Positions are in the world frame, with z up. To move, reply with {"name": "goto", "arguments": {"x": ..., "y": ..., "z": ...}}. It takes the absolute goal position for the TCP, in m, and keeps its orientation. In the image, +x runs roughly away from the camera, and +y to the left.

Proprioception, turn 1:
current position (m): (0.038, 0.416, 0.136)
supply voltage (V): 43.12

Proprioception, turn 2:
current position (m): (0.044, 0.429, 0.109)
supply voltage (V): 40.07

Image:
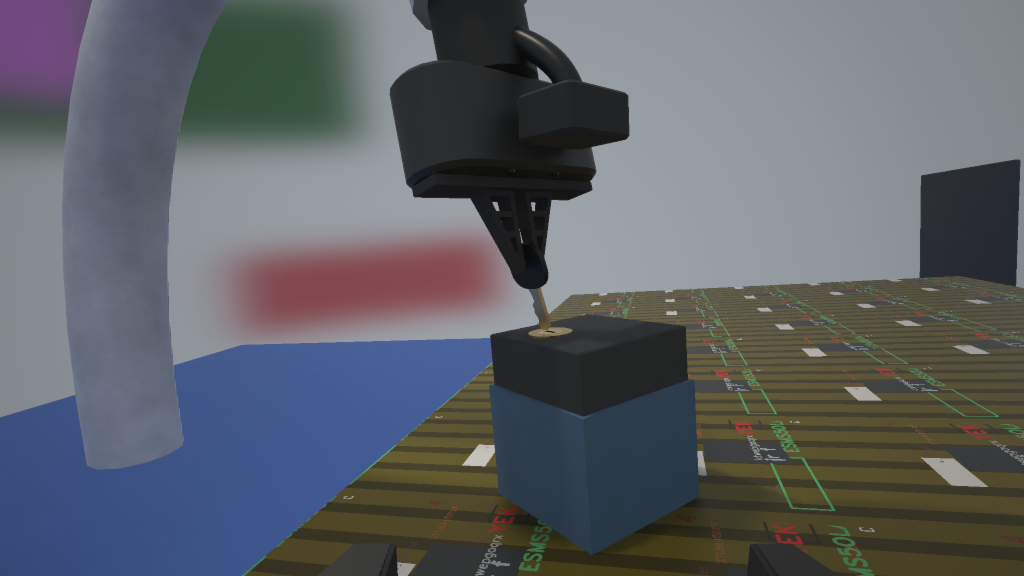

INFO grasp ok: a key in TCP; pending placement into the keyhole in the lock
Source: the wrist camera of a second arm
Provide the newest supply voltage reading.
40.07 V
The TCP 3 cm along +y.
{"name": "goto", "arguments": {"x": 0.044, "y": 0.459, "z": 0.109}}
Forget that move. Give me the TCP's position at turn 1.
(0.038, 0.416, 0.136)
